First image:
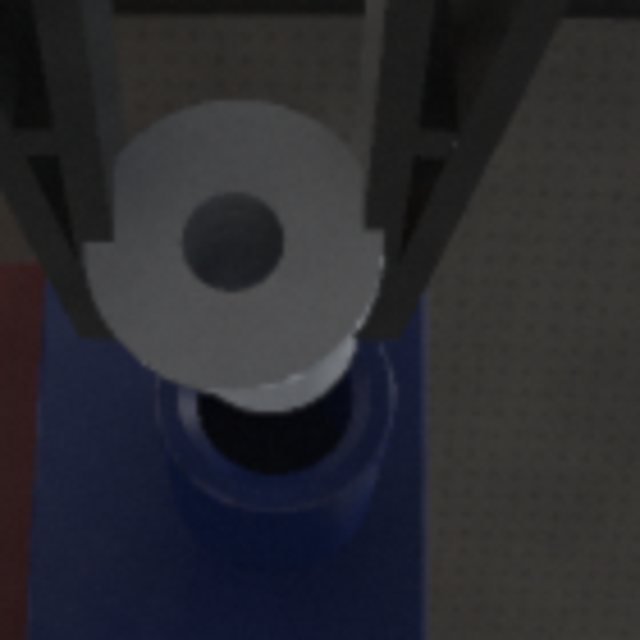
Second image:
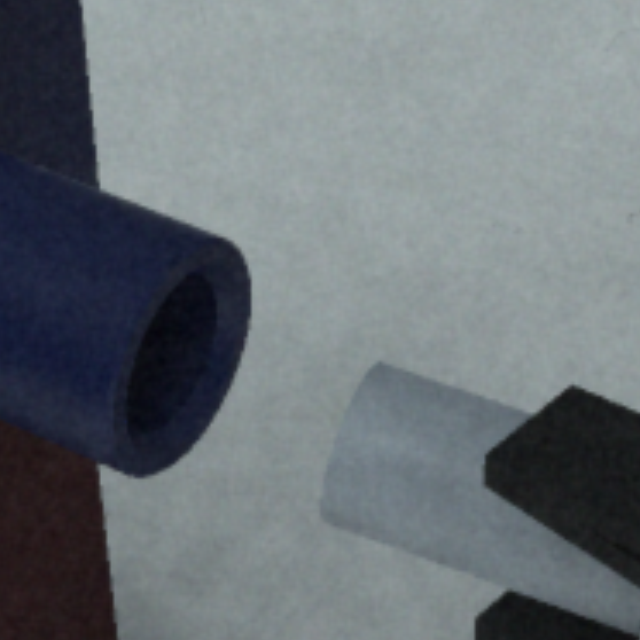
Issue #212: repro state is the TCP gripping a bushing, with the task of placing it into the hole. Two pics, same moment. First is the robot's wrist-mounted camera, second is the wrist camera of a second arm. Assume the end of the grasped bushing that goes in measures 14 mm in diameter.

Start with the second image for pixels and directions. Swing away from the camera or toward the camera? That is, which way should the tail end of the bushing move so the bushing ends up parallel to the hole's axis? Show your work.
Tip at [353, 442]
10 mm back along its center line: [467, 482]
If it were straight, that would be at [460, 487]
The difference has a component of 6.2 px away from the camera
At about 3.88 px/mm, that's 6.2 / 3.88 = 1.6 mm
Its tail end leans asin(1.6 / 10) = 9° that way, so its tip points toward the camera
Answer: Toward
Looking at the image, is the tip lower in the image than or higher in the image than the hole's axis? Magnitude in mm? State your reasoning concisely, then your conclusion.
Tip at [353, 442], hole at [185, 360]
Gap along the axis ≈ 17.0 mm
Pushed straight in, it lands at [180, 370]
Its miss has a component of 10.9 px down in the image
Scale that way ≈ 11.82 px/mm
Offset = 10.9 / 11.82 = 0.9 mm
Answer: Lower, 0.9 mm
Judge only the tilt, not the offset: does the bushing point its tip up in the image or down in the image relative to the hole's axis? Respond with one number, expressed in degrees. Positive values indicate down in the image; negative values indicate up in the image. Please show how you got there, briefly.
Tip at [353, 442]
10 mm back along its center line: [467, 482]
If it were straight, that would be at [460, 487]
The difference has a component of 7.0 px up in the image
At about 12.4 px/mm, that's 7.0 / 12.4 = 0.6 mm
Its tail end leans asin(0.6 / 10) = 3° that way, so its tip points down in the image
Answer: 3
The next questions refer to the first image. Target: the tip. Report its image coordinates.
[270, 325]
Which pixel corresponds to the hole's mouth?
[274, 394]
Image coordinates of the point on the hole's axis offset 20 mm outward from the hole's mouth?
[277, 322]
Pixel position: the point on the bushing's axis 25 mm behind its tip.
[239, 257]
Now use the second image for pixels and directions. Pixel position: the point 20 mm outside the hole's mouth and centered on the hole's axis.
[389, 445]
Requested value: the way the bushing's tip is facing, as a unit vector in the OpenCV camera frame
[-0.92, -0.33, 0.19]
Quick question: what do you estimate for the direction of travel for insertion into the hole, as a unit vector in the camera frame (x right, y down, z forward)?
[-0.86, -0.37, 0.35]
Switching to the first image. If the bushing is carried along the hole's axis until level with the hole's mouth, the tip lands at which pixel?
[268, 386]
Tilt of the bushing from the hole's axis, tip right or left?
Right
